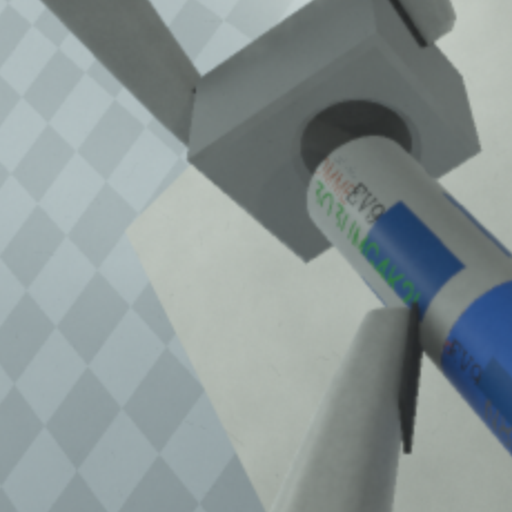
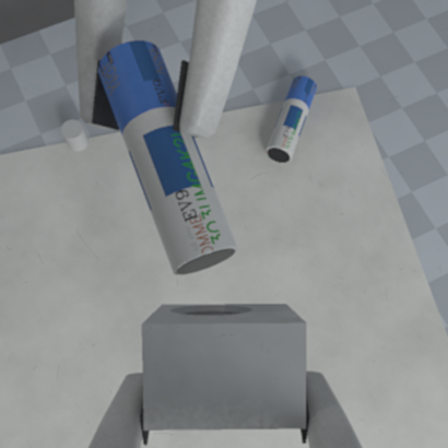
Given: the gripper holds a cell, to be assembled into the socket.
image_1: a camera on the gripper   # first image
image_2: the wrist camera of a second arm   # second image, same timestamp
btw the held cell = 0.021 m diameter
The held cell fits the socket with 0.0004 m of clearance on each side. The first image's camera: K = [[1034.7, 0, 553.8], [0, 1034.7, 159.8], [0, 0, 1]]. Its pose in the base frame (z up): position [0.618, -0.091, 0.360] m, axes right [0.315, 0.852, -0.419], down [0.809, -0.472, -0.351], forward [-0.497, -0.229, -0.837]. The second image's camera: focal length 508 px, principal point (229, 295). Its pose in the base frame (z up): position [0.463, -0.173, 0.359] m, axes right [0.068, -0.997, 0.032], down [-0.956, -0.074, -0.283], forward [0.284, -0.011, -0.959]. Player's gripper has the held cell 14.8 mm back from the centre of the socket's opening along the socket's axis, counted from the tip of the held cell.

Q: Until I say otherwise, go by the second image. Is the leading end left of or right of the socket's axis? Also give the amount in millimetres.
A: left, 1 mm
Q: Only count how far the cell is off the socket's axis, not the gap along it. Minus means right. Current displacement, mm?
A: 1 mm
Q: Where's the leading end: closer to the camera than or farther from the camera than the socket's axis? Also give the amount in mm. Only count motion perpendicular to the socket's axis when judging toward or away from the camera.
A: closer, 3 mm
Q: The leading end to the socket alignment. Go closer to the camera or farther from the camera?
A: farther
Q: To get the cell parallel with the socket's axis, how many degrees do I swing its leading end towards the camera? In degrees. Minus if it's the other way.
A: -14
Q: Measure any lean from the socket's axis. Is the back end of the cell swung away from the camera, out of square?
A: Yes
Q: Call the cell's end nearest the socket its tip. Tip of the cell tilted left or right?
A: Right
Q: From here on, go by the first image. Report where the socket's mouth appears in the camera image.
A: (357, 151)
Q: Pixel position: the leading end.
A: (358, 185)
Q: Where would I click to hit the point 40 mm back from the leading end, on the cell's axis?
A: (476, 310)
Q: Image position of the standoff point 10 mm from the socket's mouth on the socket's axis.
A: (359, 182)
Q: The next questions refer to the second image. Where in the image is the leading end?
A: (206, 262)
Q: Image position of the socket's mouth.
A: (211, 309)
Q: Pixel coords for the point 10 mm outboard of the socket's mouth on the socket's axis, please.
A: (211, 277)
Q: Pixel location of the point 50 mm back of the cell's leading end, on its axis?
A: (150, 117)
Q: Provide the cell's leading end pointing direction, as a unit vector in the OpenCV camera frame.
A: [0.36, 0.92, -0.13]
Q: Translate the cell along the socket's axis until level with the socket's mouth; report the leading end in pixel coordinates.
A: (206, 310)
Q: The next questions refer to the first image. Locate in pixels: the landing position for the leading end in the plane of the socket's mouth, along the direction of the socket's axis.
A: (354, 140)
